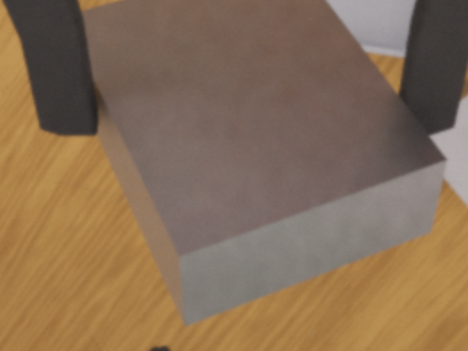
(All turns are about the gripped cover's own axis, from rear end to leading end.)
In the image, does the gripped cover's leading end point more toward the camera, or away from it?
Away
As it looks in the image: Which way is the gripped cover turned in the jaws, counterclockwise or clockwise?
Counterclockwise
